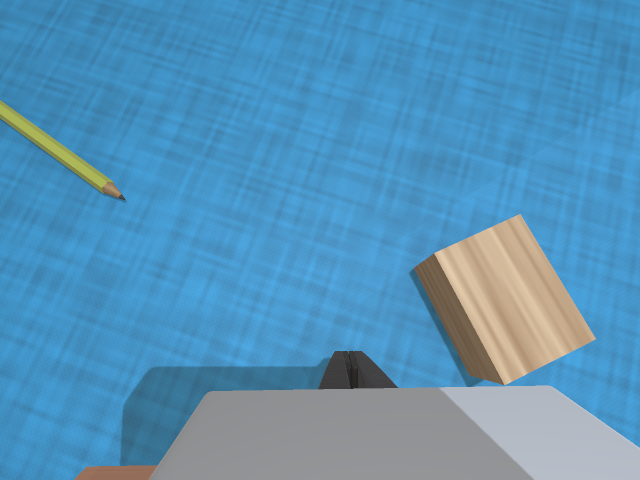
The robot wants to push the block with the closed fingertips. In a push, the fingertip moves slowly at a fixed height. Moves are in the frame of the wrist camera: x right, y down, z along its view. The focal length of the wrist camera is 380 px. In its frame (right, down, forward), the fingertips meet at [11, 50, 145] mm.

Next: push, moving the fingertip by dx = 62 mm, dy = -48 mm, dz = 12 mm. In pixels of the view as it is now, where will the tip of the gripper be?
[496, 245]

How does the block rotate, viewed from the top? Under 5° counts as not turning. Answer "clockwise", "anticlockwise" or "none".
clockwise
